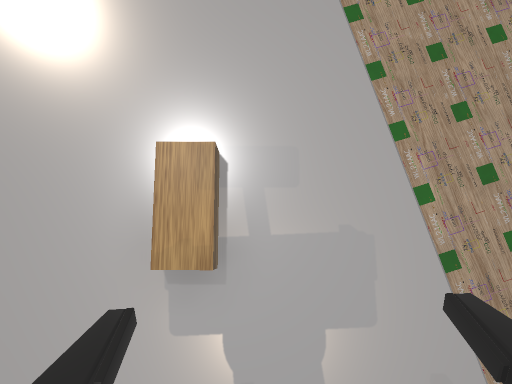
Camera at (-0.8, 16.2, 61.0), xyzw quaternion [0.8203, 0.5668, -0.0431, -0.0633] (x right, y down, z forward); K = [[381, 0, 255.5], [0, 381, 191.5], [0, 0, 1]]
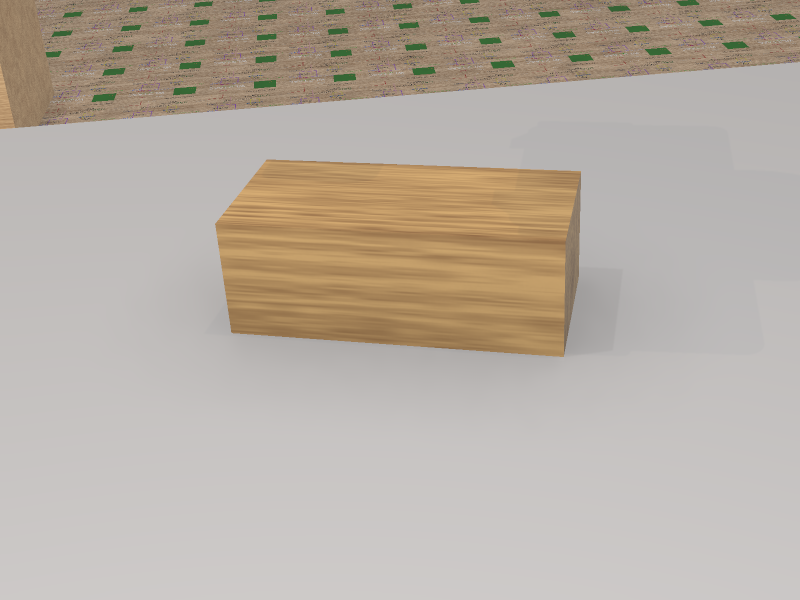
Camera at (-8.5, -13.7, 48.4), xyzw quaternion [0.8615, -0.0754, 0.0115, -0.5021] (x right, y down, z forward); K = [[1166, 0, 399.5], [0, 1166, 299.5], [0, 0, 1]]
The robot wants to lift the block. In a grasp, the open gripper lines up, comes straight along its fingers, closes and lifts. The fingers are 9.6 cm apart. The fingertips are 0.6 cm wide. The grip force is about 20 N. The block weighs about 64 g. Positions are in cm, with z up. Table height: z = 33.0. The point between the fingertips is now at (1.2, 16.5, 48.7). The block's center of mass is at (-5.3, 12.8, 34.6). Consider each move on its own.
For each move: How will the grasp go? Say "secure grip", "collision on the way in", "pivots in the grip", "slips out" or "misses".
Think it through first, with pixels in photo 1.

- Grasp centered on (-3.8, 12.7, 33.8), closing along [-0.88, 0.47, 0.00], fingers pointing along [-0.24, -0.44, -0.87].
Open fingertips: (183, 297) and (205, 163)
Their height above the table: 0.8 cm
Way in: a finger hits the block at (214, 156).
Answer: collision on the way in

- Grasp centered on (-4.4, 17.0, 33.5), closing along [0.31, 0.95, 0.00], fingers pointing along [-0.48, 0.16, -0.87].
Open fingertips: (183, 203) and (314, 197)
Their height above the table: 0.5 cm
Way in: a finger hits the block at (175, 226).
Answer: collision on the way in

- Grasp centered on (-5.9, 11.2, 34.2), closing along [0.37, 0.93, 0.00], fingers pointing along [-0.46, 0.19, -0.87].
Open fingertips: (95, 206) and (231, 209)
Their height above the table: 1.2 cm
Way in: clear.
The fingers overlap it by 2.4 cm from their tips.
Width at the pads: 3.9 cm
Once gripped, the pads press on it head-on.
Weight: about 64 g
Center of mass: (187, 206)
The pads can hold that.
Answer: secure grip

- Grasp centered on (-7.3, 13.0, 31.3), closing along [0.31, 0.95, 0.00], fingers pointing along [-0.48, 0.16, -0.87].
Open fingertips: (128, 190) and (249, 185)
Their height above the table: -1.7 cm
Way in: a finger hits the table at (250, 198).
Answer: collision on the way in

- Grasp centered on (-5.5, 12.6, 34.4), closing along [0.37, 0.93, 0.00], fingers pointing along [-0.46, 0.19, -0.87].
Open fingertips: (116, 205) and (252, 207)
Their height above the table: 1.4 cm
Way in: clear.
The fingers overlap it by 2.2 cm from their tips.
Width at the pads: 3.9 cm
Once gripped, the pads press on it head-on.
Weight: about 64 g
Center of mass: (187, 206)
The pads can hold that.
Answer: secure grip

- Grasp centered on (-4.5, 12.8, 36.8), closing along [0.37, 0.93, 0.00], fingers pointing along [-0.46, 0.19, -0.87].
Open fingertips: (110, 213) and (261, 217)
Their height above the table: 3.8 cm
Way in: clear.
Between the pads: nothing. They close 0.6 cm short of it.
Answer: misses
